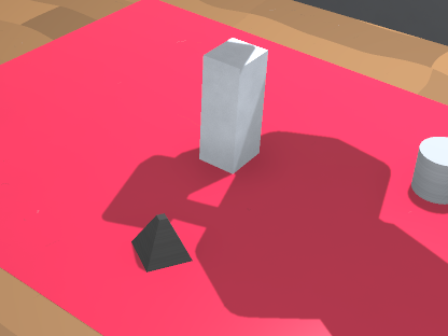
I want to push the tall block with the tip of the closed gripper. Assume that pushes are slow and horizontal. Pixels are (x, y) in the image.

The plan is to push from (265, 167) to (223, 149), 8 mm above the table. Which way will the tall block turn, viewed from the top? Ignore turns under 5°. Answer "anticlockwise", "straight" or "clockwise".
clockwise
